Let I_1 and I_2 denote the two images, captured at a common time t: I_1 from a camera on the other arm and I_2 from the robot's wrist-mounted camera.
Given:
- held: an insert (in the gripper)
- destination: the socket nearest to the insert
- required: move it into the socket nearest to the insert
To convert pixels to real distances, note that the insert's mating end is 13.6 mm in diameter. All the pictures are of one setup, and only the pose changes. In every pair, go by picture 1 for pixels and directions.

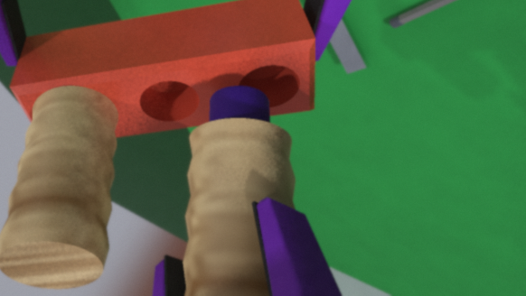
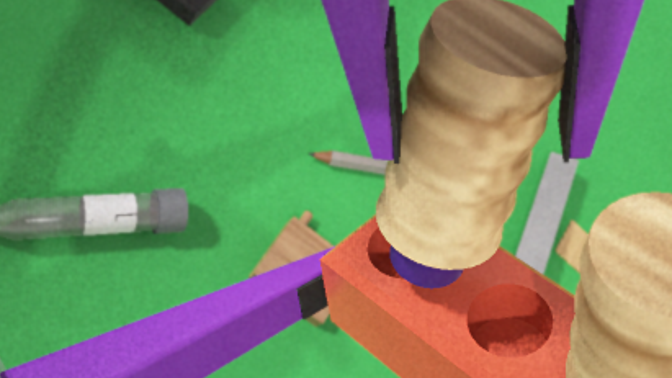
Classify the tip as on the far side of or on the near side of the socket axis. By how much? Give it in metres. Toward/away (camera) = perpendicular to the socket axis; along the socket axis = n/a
near side, 0.0033 m
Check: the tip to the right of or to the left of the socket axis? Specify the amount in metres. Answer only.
left, 0.0074 m
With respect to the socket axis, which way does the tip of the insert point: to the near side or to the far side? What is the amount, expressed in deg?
near side, 12°
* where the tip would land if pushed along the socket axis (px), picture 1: (235, 84)
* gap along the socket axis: 0.0050 m

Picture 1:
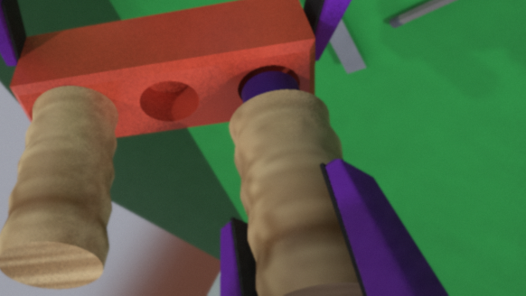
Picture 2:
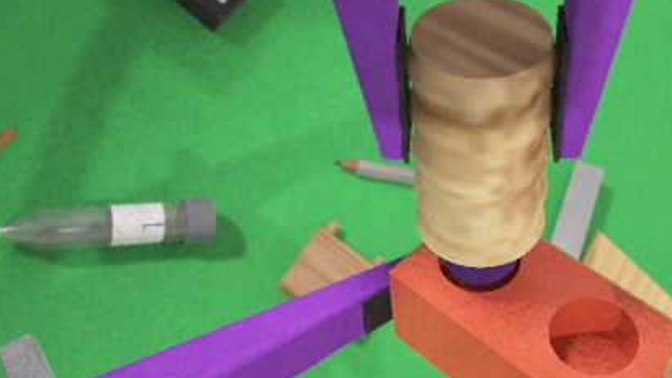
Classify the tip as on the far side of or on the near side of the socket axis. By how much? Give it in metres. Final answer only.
0.0000 m
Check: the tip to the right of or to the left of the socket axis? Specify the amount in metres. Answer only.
0.0000 m
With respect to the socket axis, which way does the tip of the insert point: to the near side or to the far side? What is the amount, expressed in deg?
0°
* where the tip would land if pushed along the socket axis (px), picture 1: (268, 87)
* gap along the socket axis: 0.0010 m

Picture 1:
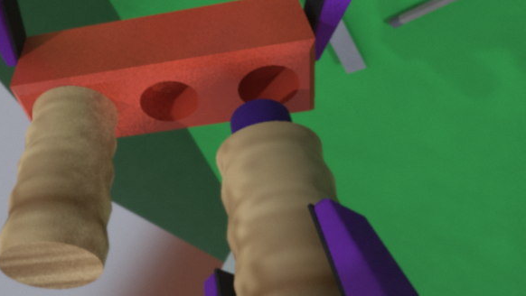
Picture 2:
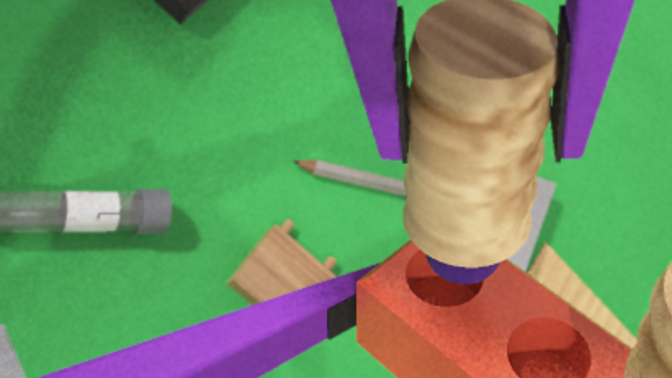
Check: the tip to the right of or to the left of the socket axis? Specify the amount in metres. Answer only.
left, 0.0039 m
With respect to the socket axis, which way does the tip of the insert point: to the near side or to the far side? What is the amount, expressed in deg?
far side, 1°
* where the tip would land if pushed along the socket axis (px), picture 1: (252, 88)
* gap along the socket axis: 0.0093 m

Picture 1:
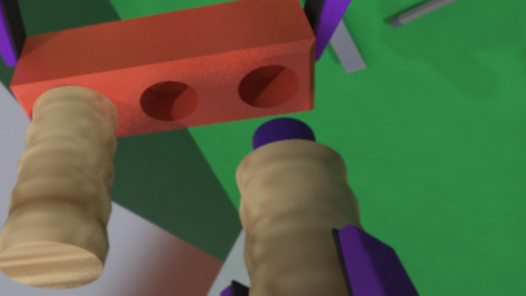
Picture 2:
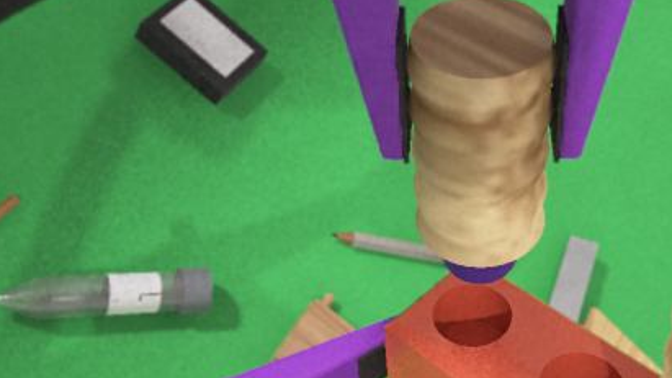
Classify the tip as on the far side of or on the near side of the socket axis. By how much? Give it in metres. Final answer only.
far side, 0.0023 m
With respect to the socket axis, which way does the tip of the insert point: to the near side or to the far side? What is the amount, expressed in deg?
far side, 5°
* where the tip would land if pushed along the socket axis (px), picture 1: (270, 93)
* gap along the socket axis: 0.0135 m
